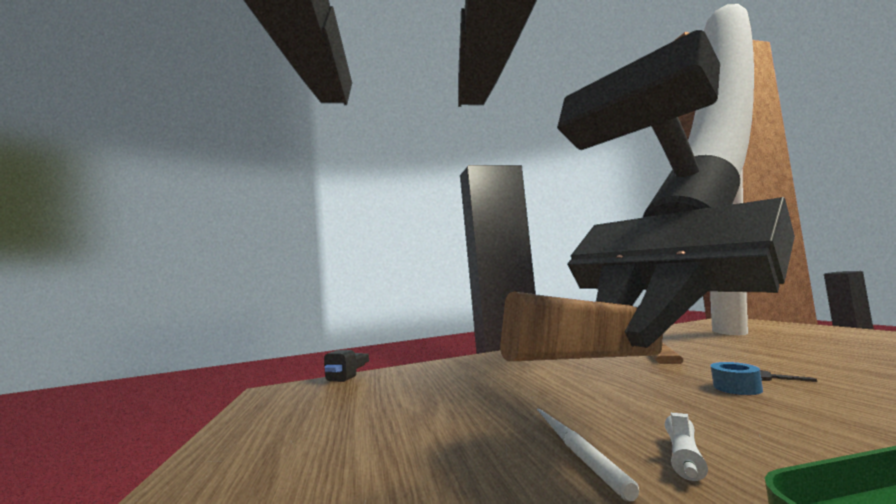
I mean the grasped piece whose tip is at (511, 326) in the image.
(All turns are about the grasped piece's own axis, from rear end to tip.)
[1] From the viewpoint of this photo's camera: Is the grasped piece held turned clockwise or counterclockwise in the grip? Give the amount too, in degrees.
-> 4° clockwise
